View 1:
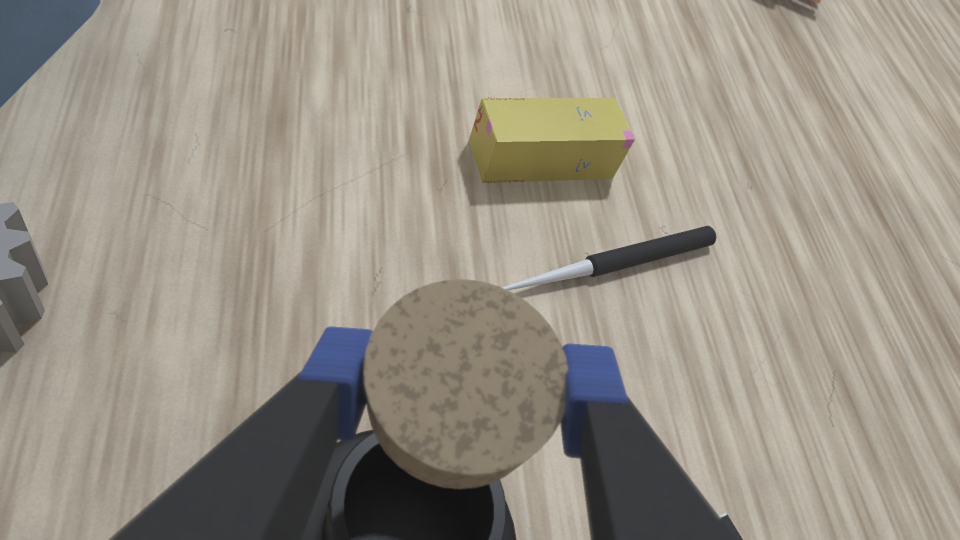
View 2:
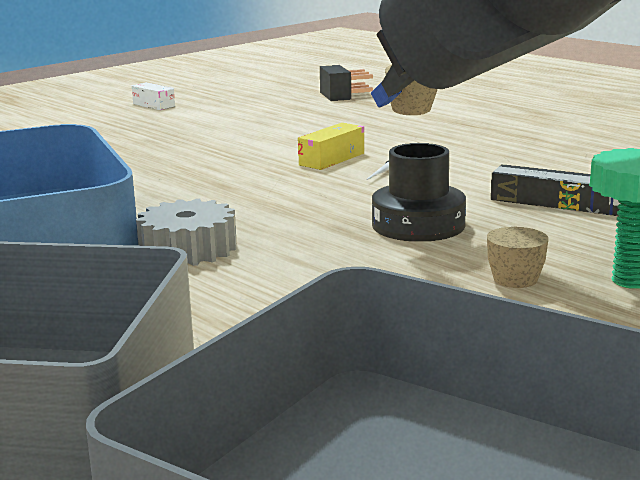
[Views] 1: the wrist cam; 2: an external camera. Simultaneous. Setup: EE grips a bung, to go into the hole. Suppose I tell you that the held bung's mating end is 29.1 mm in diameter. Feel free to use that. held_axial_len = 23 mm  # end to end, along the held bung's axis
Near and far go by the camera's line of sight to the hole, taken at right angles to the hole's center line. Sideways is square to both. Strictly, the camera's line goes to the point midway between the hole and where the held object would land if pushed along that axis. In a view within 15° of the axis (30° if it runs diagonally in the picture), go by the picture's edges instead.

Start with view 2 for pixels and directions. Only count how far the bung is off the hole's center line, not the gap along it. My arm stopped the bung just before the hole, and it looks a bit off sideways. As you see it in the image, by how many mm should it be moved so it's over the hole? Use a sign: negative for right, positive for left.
-5 mm
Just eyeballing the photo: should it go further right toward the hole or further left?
It should go further right.
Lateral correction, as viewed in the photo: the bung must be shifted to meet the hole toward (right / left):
Right
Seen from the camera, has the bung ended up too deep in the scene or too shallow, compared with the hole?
Too deep
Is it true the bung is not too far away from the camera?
No
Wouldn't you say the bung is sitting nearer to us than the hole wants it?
No
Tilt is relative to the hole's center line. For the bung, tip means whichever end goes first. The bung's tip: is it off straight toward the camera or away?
Away, by 6.1°.
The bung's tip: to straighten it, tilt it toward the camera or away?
Toward, by 6.1°.
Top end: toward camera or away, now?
toward
